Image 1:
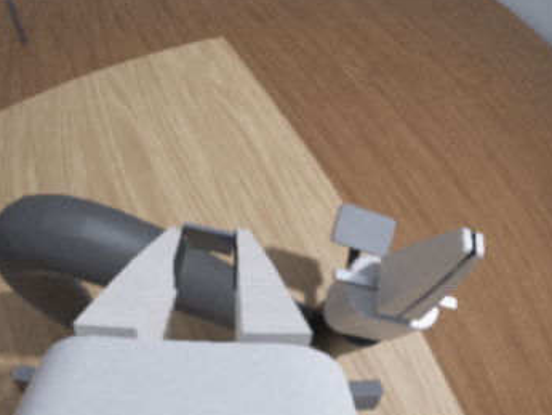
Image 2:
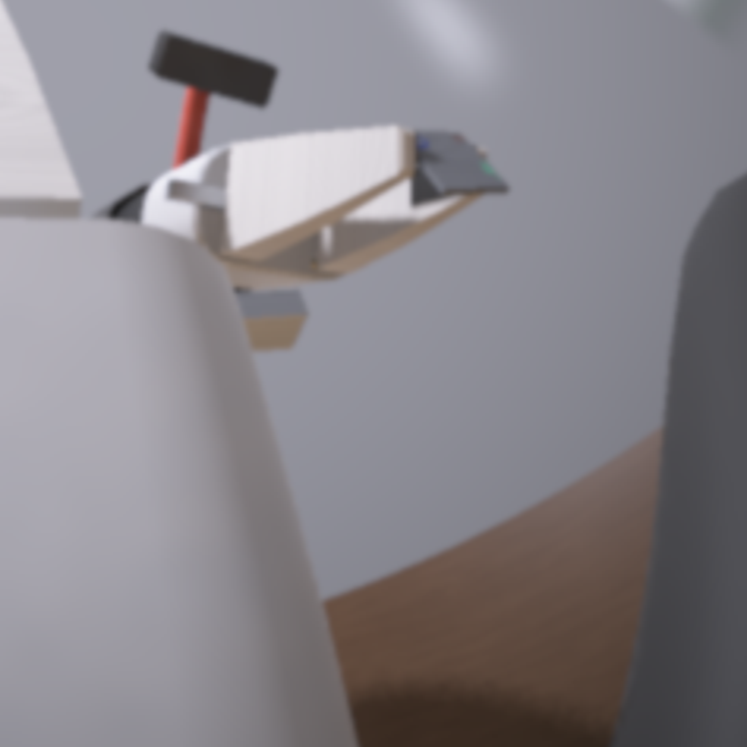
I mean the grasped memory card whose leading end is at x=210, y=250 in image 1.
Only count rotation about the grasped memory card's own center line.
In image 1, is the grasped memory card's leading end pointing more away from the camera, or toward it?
away
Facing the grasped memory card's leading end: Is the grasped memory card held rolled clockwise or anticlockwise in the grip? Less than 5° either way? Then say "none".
anticlockwise
